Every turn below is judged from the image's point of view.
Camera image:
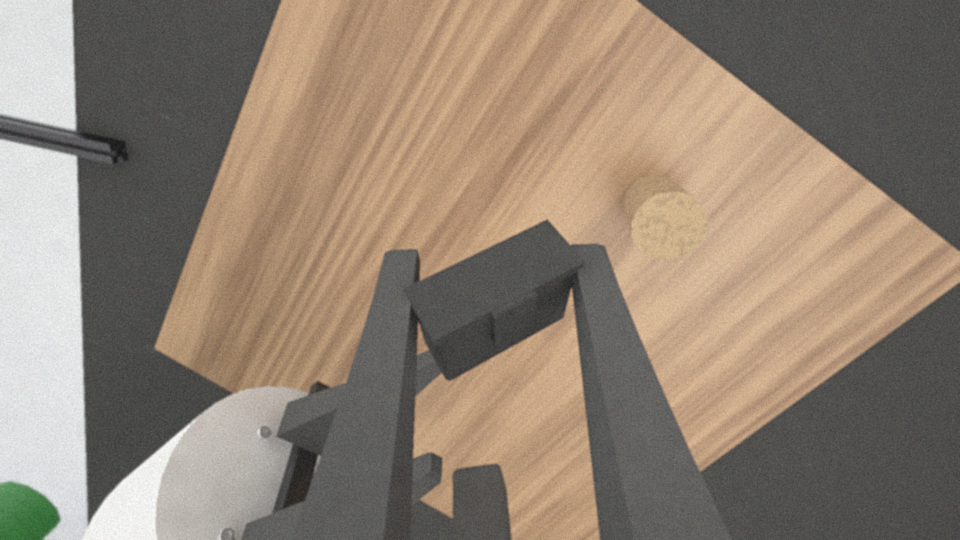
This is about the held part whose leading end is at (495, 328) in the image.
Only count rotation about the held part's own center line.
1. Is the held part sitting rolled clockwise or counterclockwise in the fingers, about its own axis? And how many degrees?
Counterclockwise, 29 degrees
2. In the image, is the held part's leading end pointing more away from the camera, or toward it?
Away
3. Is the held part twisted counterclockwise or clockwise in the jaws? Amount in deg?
Counterclockwise, 29 degrees
